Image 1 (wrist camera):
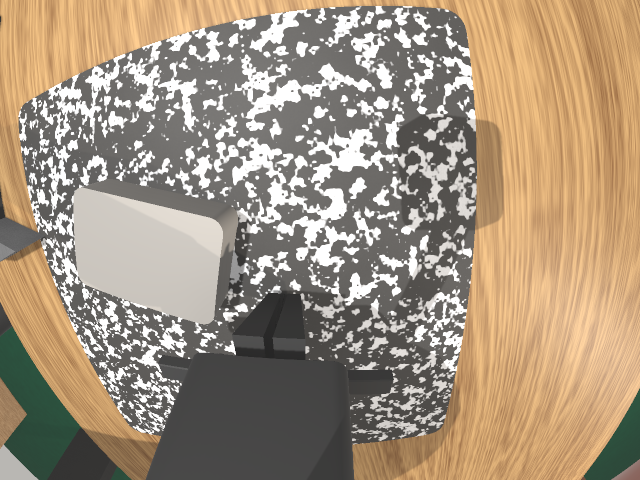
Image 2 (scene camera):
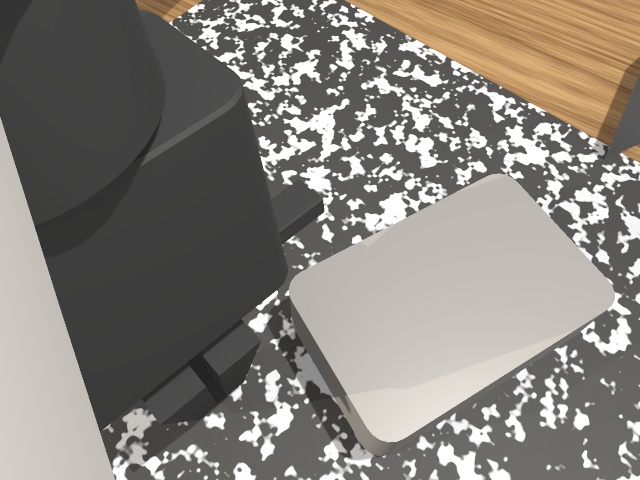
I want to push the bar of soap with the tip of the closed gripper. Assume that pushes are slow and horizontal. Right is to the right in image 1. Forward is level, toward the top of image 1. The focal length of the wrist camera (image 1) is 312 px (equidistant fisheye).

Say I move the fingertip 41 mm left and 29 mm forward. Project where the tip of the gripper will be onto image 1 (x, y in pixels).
(201, 246)

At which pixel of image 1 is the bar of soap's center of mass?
(149, 247)

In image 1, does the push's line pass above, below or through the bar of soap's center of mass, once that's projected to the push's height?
Above it

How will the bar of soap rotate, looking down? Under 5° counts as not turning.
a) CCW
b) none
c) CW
a

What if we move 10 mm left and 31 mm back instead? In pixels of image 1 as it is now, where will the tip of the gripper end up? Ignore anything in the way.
(270, 346)

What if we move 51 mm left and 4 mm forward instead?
(192, 290)

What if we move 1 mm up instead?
(284, 300)

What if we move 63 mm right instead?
(406, 299)
